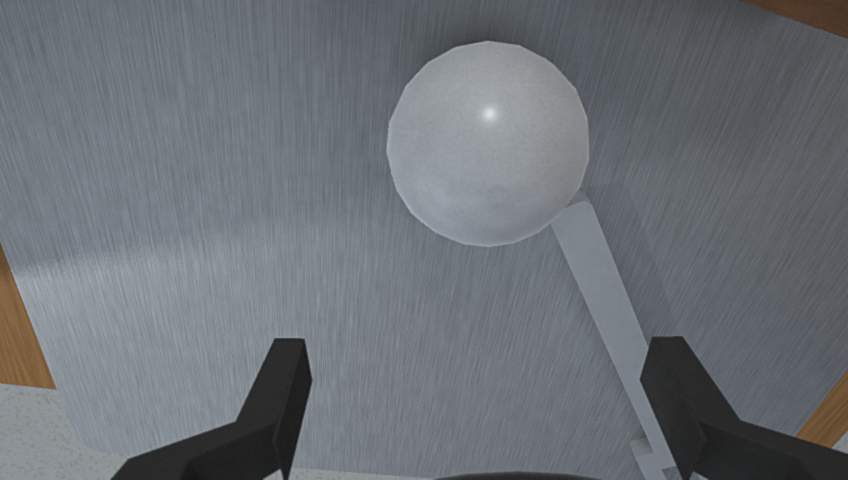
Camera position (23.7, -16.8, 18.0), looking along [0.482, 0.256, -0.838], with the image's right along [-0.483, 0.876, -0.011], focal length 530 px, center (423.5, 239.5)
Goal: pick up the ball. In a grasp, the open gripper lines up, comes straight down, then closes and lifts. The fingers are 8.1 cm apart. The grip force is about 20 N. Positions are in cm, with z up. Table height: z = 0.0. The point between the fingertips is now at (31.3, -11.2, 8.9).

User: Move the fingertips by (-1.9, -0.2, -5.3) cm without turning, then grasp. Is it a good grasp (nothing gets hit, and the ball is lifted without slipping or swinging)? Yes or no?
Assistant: Yes

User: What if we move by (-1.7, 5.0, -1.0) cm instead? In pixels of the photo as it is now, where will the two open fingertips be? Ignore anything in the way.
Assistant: (514, 358) and (823, 357)

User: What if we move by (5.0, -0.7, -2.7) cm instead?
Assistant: (247, 388) and (495, 388)

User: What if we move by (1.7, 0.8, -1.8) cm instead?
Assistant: (323, 359) and (603, 358)

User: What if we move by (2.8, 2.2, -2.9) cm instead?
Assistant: (355, 371) and (607, 370)

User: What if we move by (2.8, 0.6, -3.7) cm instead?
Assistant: (313, 336) and (560, 335)

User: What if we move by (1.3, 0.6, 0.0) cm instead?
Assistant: (313, 399) and (630, 398)
